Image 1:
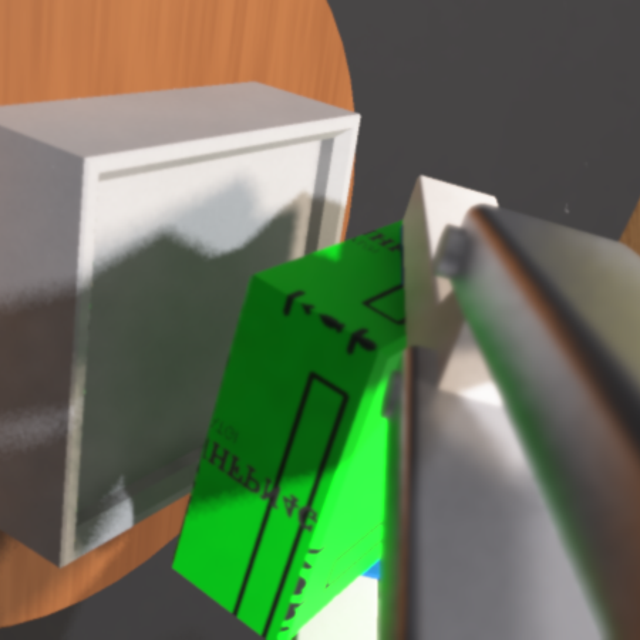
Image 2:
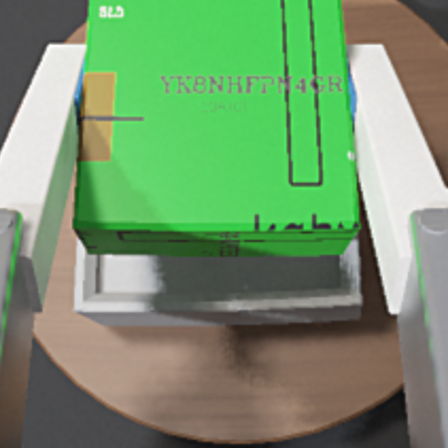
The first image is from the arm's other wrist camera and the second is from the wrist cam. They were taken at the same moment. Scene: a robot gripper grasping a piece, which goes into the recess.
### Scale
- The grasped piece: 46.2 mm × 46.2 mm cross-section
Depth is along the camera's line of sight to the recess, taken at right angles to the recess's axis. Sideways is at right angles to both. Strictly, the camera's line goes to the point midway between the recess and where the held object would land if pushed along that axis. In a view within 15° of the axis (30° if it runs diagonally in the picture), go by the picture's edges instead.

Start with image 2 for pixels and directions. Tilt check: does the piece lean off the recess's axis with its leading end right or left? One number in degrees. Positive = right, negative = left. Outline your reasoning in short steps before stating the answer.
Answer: Leading end at [215, 140]
20 mm back along its center line: [215, 97]
If it were straight, that would be at [197, 99]
The difference has a component of 17.3 px right
At about 5.89 px/mm, that's 17.3 / 5.89 = 2.9 mm
Its tail end leans asin(2.9 / 20) = 8° that way, so its leading end points left
So: -8
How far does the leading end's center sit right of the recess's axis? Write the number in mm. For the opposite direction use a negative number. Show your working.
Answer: Leading end at [215, 140], recess at [213, 173]
Gap along the axis ≈ 15.0 mm
Pushed straight in, it lands at [226, 165]
Its miss has a component of 15.1 px right
Scale that way ≈ 4.79 px/mm
Offset = 15.1 / 4.79 = 3.2 mm
So: 3.2
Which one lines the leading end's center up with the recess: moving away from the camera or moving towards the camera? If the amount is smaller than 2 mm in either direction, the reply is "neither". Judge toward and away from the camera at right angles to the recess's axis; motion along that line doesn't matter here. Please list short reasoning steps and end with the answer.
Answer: Image 2: leading end at [215, 140], recess at [213, 173]
Image 1: leading end at [308, 372], recess at [224, 322]
Let g be the gap along the axis, d the offset away from image 2's camera, and s the offset to the right in image 2
s ≈ 3.1 mm
In image 2 it looks 5.4 mm out along the axis: 0.35 g + 0.94 d - 0.03 s = 5.4
In image 1 it looks 14.0 mm out along the axis: 0.83 g + 0.33 d + 0.45 s = 14.0
Solving: g = 15.1 mm, d = 0.2 mm
So: neither
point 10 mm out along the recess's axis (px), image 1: [277, 346]
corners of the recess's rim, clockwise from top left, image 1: [110, 186], [344, 140], [301, 413], [85, 533]
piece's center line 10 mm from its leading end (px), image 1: [364, 407]
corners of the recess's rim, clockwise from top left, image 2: [104, 72], [327, 57], [341, 286], [92, 292]
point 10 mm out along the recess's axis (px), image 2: [205, 157]
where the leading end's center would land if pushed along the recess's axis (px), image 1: [229, 336]
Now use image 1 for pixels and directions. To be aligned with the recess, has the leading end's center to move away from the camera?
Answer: no
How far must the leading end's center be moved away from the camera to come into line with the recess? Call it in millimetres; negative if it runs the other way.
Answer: -2.7
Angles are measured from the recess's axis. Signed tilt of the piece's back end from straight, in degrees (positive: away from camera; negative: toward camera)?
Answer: +5°
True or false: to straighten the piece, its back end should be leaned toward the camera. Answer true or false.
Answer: true
